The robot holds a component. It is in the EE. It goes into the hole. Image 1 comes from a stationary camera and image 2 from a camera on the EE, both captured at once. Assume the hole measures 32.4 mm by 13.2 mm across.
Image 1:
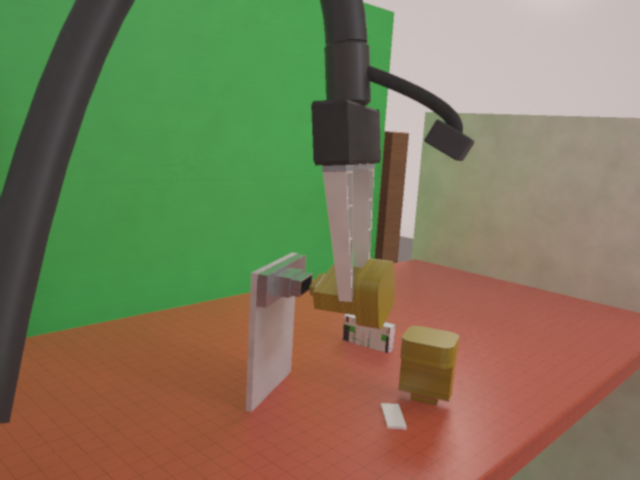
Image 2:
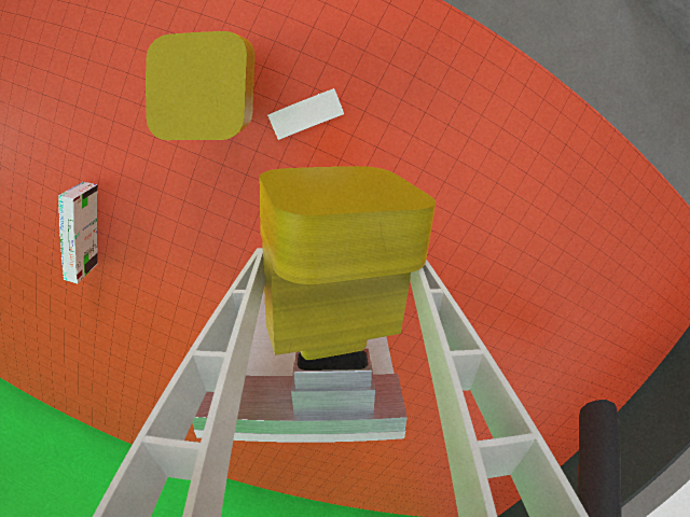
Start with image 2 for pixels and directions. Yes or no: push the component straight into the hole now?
No. Swing the component's rear end 4° left, pivoting on its tip. Twist it 17° clockwise, as seen from its rear end. Move the component 2.1 mm farther from the camera. Then slide it straight in.

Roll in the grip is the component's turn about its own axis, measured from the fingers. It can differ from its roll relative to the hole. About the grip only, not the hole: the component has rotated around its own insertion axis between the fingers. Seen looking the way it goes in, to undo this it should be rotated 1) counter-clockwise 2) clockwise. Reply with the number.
2
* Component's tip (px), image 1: [315, 284]
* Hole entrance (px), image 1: [306, 285]
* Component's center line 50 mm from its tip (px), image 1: [360, 291]
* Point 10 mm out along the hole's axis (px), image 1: [315, 286]
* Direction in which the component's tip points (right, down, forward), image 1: [-0.93, -0.11, 0.36]
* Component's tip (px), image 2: [332, 347]
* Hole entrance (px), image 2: [332, 359]
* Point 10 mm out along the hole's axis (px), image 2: [332, 343]
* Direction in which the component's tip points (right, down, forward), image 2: [-0.07, 0.89, 0.46]
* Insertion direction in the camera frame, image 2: [0.00, 0.90, 0.44]
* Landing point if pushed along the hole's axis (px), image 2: [332, 362]
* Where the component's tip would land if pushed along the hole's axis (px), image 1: [306, 283]
